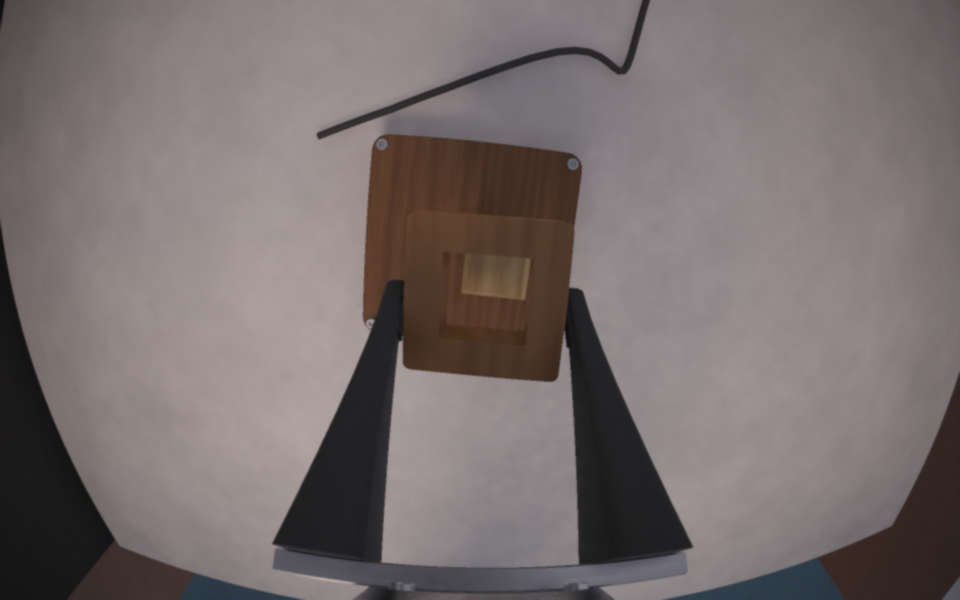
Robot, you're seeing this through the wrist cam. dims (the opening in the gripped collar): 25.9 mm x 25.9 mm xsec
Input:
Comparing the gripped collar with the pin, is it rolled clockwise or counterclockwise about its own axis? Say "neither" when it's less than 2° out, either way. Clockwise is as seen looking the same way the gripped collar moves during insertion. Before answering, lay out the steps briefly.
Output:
Across its leading end, its midline runs from (415, 283) to (561, 295)
Matched to the pin, that would run from (415, 280) to (560, 298)
So it's rolled about 3° counterclockwise
=> Counterclockwise
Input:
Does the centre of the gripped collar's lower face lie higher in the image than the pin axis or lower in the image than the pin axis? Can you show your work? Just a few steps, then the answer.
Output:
Leading end at (487, 289), pin at (497, 266)
Gap along the axis ≈ 25.4 mm
Pushed straight on, it lands at (488, 271)
Its miss has a component of 4.9 px down in the image
Scale that way ≈ 2.56 px/mm
Offset = 4.9 / 2.56 = 1.9 mm
=> Lower
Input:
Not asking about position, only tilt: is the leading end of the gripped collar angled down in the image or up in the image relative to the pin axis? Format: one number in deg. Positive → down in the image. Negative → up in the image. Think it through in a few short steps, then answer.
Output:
Leading end at (487, 289)
10 mm back along its center line: (486, 295)
If it were straight, that would be at (487, 298)
The difference has a component of 2.7 px up in the image
At about 3.16 px/mm, that's 2.7 / 3.16 = 0.9 mm
Its back end leans asin(0.9 / 10) = 5° that way, so its leading end points down in the image
=> +5
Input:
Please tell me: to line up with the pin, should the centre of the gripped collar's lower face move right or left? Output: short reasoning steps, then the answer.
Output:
Leading end at (487, 289), pin at (497, 266)
Gap along the axis ≈ 25.4 mm
Pushed straight on, it lands at (488, 271)
Its miss has a component of 8.3 px left
Scale that way ≈ 2.62 px/mm
Offset = 8.3 / 2.62 = 3.2 mm
=> Right
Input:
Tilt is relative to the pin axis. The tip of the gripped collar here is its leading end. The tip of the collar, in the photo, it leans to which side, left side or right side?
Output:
right
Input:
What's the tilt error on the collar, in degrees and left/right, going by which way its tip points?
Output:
2° right
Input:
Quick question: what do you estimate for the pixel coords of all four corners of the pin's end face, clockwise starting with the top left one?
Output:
(472, 236), (528, 242), (520, 296), (466, 290)
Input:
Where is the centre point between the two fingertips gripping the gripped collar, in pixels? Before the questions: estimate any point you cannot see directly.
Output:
(485, 287)
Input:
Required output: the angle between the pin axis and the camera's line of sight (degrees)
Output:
13°
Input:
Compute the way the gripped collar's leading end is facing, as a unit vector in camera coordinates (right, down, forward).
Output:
[0.07, -0.21, 0.98]
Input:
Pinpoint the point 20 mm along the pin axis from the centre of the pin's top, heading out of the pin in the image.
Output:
(497, 279)
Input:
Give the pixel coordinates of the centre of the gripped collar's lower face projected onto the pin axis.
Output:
(497, 283)
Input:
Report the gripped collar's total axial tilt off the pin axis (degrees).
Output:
5°
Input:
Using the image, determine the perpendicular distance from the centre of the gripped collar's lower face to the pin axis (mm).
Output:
3.7 mm
